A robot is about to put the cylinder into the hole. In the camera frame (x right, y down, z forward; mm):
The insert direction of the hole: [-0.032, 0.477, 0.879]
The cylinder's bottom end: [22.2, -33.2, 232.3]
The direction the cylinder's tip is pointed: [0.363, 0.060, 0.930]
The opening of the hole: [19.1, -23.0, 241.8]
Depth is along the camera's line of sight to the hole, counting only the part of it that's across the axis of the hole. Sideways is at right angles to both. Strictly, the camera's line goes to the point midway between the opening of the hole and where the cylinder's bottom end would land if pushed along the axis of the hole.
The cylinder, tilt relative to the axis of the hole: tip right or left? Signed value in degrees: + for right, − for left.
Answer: +18

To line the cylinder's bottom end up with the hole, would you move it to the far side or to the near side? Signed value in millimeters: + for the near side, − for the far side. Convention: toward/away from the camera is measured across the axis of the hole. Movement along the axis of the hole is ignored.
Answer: +4.9

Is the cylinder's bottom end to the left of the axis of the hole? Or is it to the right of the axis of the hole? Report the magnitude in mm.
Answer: Right, 1.8 mm

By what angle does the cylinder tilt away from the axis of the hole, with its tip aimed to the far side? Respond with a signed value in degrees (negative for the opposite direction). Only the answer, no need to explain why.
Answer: +29
